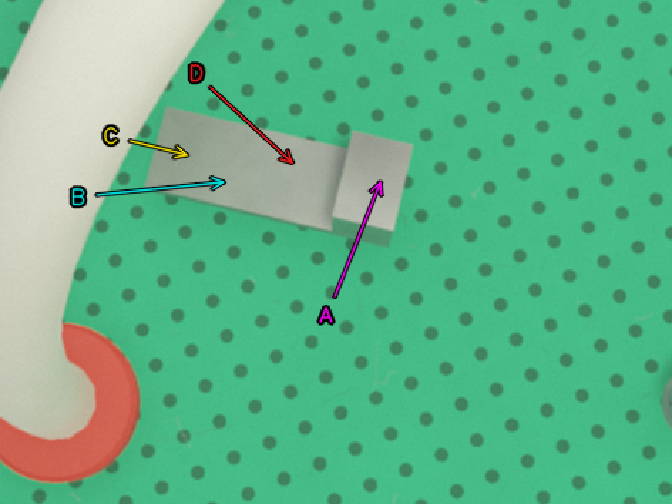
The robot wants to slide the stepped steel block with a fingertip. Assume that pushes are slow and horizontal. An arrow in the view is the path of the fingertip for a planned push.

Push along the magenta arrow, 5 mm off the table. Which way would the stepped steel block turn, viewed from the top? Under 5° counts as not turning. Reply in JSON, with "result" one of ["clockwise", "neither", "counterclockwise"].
{"result": "counterclockwise"}
